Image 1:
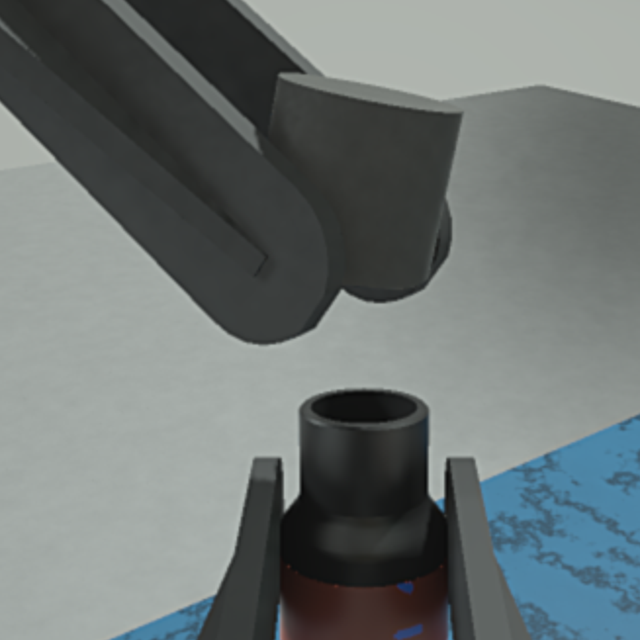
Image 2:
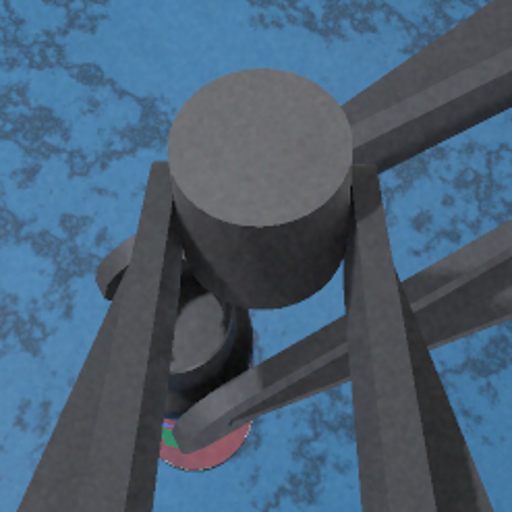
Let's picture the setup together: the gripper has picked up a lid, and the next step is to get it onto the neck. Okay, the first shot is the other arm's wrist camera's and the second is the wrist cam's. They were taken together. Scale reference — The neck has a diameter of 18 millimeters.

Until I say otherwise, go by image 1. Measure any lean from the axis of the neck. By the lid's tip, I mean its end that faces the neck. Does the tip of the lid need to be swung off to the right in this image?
Yes.
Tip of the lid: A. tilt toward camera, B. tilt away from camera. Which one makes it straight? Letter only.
A
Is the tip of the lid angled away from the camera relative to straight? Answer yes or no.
yes
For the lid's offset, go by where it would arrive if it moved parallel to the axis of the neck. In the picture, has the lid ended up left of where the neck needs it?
Yes
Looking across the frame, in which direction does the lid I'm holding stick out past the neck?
To the left.
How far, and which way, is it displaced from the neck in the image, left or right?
3.2 mm left
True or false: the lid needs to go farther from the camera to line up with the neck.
True
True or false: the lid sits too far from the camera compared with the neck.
False
